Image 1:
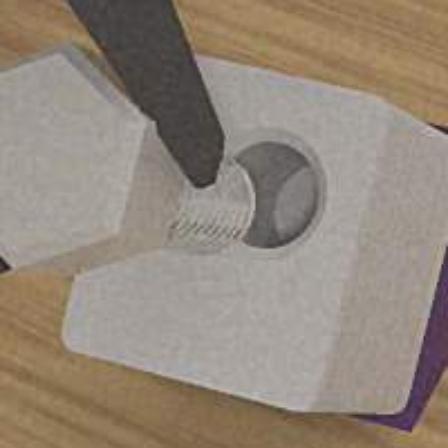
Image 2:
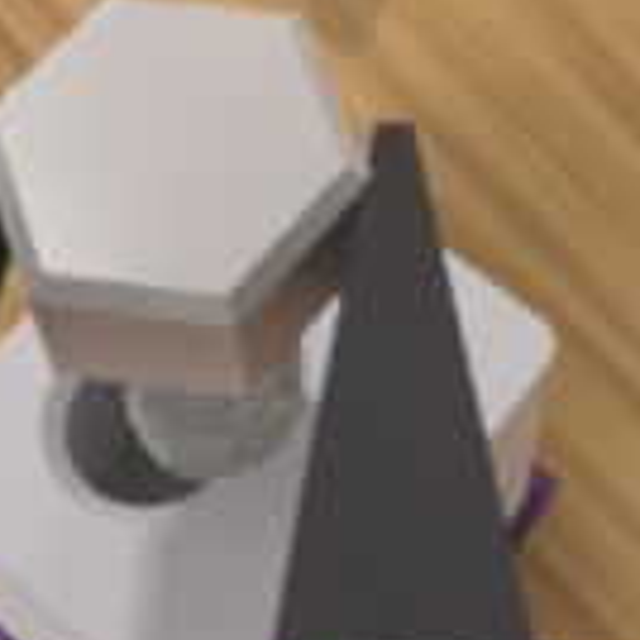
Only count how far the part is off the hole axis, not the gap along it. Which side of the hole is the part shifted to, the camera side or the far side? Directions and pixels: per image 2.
The camera side, 2.6 mm.
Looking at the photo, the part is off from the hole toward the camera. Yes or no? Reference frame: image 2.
Yes
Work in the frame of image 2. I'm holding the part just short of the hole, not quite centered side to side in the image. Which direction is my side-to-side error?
Rightward.
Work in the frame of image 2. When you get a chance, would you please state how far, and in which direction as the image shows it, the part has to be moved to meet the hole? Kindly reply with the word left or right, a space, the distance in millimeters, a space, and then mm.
left 6.4 mm
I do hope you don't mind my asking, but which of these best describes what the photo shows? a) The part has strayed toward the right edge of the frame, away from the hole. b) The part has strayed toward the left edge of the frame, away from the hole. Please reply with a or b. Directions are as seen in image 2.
a
